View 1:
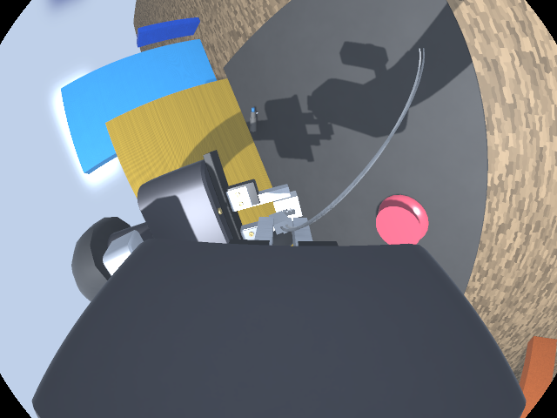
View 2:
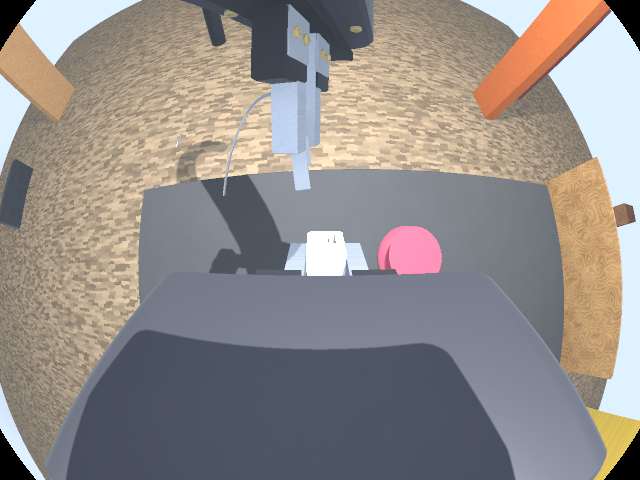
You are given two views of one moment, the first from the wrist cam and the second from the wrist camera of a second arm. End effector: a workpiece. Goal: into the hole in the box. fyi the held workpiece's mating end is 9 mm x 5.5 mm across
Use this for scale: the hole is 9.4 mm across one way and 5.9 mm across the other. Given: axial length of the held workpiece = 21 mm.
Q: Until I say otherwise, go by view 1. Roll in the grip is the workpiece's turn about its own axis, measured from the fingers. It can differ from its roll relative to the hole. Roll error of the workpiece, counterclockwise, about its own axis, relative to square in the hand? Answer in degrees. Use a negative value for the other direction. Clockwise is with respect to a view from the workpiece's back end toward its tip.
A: +19.4
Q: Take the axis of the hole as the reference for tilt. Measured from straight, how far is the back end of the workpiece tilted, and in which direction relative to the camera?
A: 8.9°, toward the camera
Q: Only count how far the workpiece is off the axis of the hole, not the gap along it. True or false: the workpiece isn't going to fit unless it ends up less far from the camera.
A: False
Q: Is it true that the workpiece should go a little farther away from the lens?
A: Yes
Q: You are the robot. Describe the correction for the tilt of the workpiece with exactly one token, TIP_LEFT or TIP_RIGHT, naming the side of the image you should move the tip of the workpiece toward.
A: TIP_RIGHT
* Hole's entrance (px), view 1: (289,211)
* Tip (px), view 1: (276,216)
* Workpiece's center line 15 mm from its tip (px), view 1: (281,223)
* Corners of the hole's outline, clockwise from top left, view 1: (282,210), (294,207), (295,213), (284,216)
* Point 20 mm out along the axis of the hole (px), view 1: (291,223)
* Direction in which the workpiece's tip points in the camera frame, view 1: [-0.22, -0.22, 0.95]
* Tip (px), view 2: (303,189)
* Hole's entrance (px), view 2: (328,238)
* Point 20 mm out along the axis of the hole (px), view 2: (329,196)
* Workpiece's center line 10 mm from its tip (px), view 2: (300,163)
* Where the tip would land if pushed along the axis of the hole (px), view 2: (305,246)
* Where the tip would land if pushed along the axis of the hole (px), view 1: (275,202)
